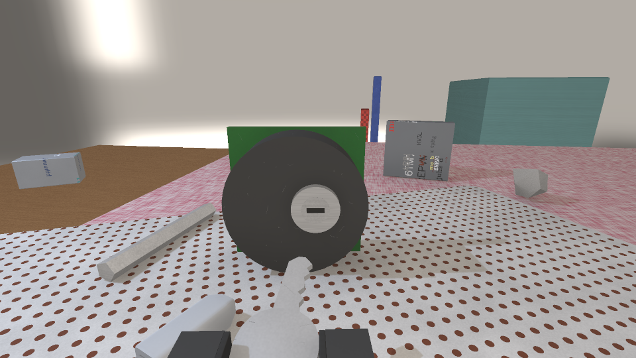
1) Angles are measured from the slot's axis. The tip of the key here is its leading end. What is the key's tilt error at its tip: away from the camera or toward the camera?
The tip is off by 14° toward the camera.
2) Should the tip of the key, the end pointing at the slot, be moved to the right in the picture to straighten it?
No
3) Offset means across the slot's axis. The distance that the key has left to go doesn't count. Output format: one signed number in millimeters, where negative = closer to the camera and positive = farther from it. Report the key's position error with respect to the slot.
2
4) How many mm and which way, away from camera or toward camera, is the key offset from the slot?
2 mm away from the camera.
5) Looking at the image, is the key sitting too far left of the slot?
Yes
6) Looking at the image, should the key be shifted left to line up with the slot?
No
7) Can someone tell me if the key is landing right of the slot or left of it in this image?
It's landing left of it.
